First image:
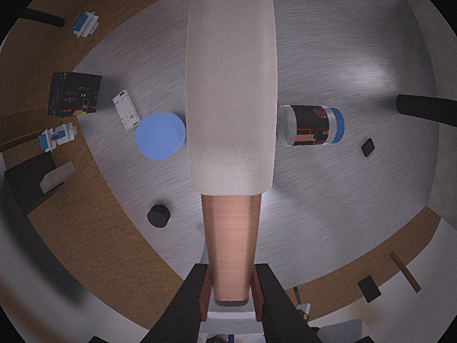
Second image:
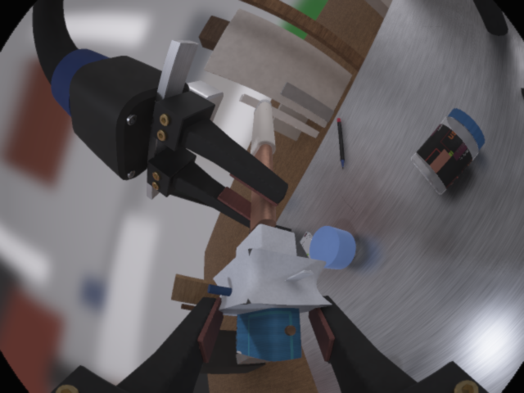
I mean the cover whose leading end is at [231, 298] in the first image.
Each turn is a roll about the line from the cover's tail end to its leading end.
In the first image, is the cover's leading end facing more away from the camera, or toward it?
toward

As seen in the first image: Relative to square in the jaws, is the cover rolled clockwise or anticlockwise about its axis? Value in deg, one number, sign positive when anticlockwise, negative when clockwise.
+29

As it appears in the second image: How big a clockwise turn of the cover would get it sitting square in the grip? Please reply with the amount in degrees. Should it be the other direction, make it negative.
-29
